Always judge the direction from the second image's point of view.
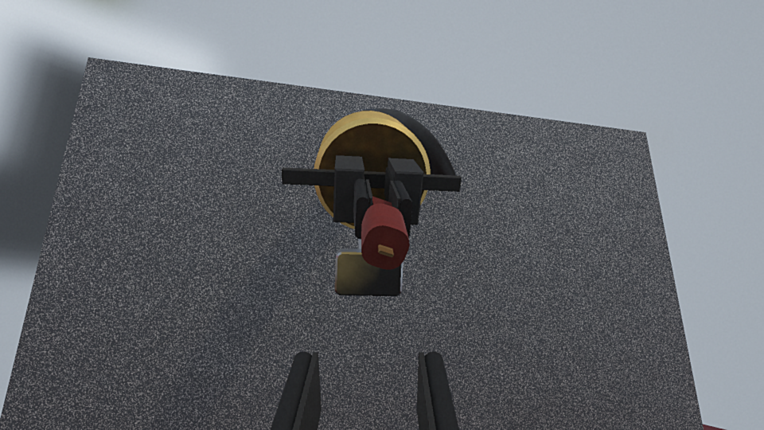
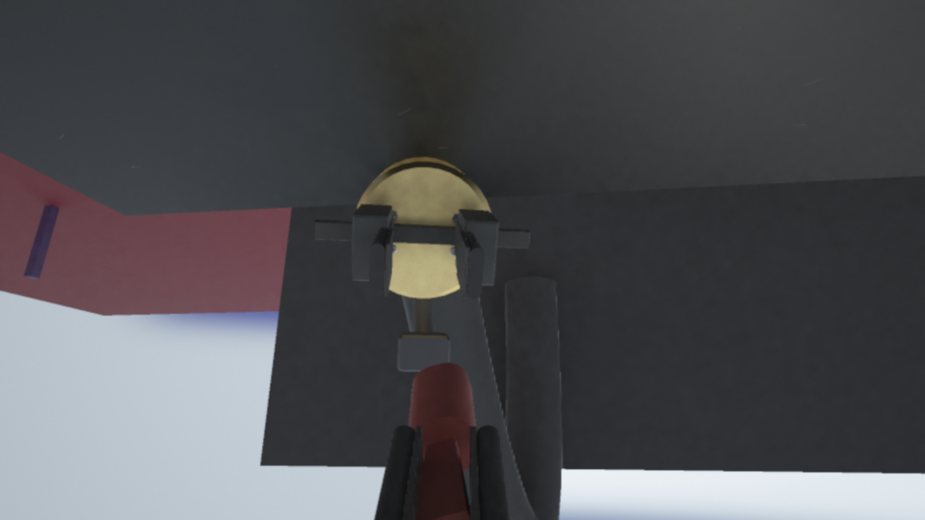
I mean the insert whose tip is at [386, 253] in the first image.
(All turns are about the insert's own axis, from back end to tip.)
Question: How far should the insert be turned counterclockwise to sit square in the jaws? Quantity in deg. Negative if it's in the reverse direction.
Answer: -16
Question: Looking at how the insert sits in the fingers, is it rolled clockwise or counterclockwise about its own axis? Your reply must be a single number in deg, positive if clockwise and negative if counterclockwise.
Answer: -16
